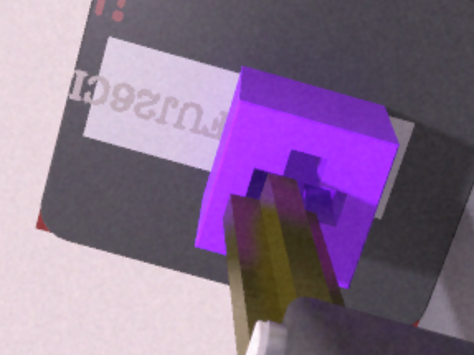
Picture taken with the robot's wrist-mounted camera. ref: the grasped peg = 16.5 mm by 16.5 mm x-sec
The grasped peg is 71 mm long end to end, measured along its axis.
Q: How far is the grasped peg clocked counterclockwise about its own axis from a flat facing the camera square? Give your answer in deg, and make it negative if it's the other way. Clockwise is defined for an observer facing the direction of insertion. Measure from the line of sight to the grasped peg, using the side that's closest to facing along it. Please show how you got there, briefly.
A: Across its tip, its midline runs from (226, 205) to (311, 225)
Square to the camera, that would run from (225, 224) to (313, 206)
So it's rolled about 27° clockwise
Final answer: -27
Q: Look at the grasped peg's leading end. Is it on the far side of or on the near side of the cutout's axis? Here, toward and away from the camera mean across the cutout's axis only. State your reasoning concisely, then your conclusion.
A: Tip at (269, 215), cutout at (295, 197)
Gap along the axis ≈ 4.8 mm
Pushed straight in, it lands at (269, 204)
Its miss has a component of 6.1 px to the far side
Scale that way ≈ 4.88 px/mm
Offset = 6.1 / 4.88 = 1.2 mm
Final answer: far side
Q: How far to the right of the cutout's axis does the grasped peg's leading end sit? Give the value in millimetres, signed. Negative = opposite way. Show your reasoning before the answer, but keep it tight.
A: Tip at (269, 215), cutout at (295, 197)
Gap along the axis ≈ 4.8 mm
Pushed straight in, it lands at (269, 204)
Its miss has a component of 26.3 px left
Scale that way ≈ 5.29 px/mm
Offset = 26.3 / 5.29 = 5.0 mm
Final answer: -5.0
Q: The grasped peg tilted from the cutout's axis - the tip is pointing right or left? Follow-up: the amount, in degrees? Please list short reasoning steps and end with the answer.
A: Tip at (269, 215)
20 mm back along its center line: (281, 275)
If it were straight, that would be at (269, 269)
The difference has a component of 12.1 px right
At about 6.13 px/mm, that's 12.1 / 6.13 = 2.0 mm
Its rear end leans asin(2.0 / 20) = 6° that way, so its tip points left
Final answer: left, 6°
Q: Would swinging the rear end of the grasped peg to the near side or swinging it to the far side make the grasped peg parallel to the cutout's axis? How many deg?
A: near side, 3°
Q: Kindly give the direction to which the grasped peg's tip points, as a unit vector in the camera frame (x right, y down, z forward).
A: [-0.07, -0.30, 0.95]
